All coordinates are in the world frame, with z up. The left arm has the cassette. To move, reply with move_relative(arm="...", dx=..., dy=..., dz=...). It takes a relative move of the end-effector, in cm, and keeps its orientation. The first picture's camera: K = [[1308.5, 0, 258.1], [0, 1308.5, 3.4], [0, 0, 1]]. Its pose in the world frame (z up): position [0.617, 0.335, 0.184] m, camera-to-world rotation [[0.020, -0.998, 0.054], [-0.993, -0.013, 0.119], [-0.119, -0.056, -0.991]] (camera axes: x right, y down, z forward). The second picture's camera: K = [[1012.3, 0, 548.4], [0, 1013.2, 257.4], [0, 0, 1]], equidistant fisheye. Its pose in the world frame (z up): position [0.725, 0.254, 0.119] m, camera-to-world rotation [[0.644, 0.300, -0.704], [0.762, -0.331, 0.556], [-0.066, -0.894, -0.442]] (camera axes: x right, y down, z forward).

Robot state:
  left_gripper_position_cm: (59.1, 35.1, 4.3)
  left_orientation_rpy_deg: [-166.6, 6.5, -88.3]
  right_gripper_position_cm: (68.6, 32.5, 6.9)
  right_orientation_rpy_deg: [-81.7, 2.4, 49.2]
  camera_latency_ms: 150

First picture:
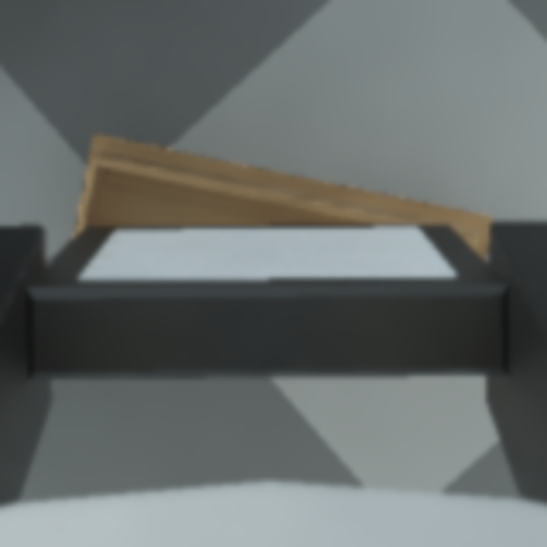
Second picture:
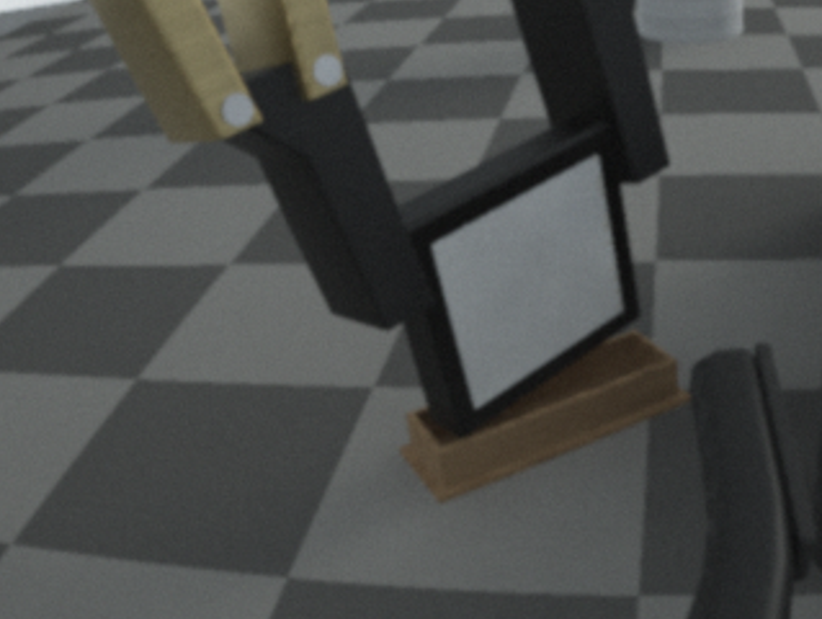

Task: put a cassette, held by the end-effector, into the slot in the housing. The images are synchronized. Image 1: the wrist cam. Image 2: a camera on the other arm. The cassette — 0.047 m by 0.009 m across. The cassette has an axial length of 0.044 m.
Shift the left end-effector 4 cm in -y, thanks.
move_relative(arm="left", dx=0.0, dy=-4.0, dz=0.0)

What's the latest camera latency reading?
150 ms
